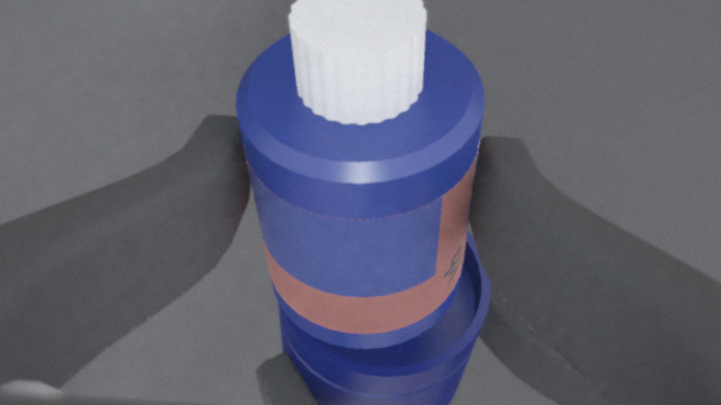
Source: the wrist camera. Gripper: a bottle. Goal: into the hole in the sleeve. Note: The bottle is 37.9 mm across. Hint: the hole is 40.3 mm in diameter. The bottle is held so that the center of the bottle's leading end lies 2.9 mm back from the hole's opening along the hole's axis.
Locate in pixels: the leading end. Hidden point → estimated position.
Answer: x=365, y=270

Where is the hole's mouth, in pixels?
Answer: x=384, y=275

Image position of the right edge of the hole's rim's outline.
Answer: x=481, y=287

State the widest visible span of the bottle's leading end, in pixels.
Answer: 168 px

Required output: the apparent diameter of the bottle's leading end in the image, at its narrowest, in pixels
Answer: 137 px

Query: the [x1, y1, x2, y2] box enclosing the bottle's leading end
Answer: [282, 206, 449, 343]

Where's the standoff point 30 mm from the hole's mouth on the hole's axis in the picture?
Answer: x=396, y=185

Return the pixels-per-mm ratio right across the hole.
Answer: 4.9

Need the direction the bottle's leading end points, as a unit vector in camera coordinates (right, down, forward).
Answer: [0.02, 0.66, 0.75]

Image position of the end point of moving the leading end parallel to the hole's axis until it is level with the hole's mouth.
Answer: x=365, y=277

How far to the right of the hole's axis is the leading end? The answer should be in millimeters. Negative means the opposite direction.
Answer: -4

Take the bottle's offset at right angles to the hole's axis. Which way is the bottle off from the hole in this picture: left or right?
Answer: left

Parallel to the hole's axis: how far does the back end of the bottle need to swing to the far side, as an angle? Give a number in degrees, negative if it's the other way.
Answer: -3.4

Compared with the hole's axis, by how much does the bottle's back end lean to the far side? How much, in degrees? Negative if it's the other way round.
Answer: 3.4

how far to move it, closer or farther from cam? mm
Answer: farther, 1 mm

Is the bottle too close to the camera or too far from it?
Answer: Too close

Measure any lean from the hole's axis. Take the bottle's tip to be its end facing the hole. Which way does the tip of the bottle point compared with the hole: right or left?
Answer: Right

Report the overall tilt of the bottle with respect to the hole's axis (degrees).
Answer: 5.6 degrees
